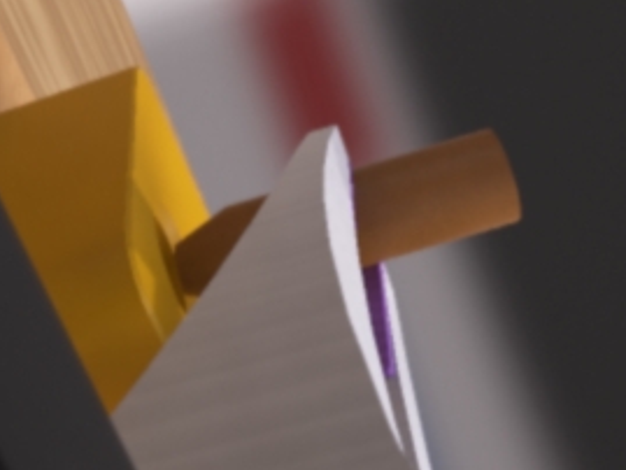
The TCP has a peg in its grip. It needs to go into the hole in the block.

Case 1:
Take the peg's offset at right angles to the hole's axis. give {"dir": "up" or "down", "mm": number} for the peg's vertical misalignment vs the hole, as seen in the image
{"dir": "down", "mm": 2}
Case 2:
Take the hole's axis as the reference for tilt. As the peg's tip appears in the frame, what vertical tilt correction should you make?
Tip tilted down
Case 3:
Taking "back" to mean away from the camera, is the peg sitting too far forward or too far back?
too far forward
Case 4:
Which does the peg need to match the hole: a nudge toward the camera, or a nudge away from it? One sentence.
It needs a nudge away from the camera.
